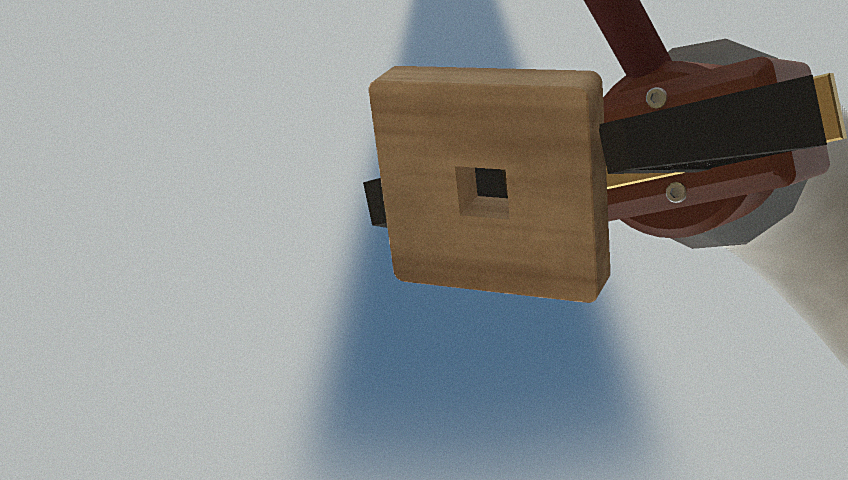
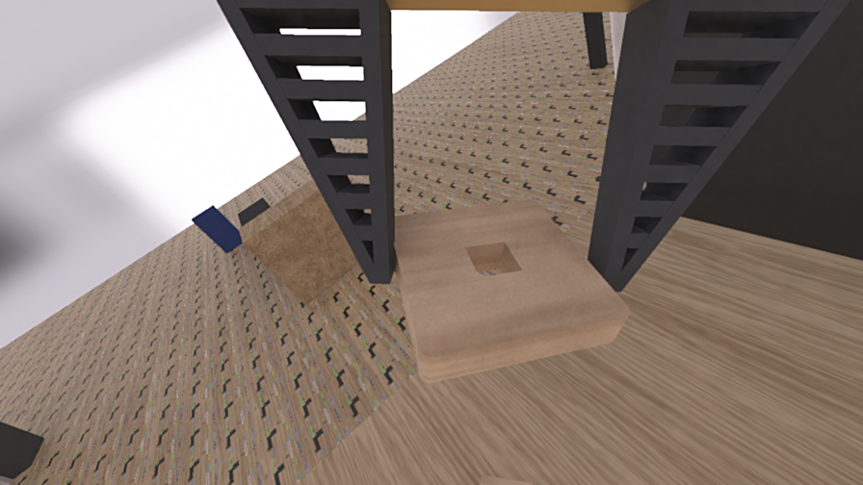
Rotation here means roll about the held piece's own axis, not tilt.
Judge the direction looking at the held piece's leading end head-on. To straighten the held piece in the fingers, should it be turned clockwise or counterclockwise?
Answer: Counterclockwise

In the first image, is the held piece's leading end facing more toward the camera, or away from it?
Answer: Toward

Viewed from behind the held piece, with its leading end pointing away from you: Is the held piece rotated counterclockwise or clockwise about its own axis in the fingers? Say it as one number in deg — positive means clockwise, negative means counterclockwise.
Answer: -16
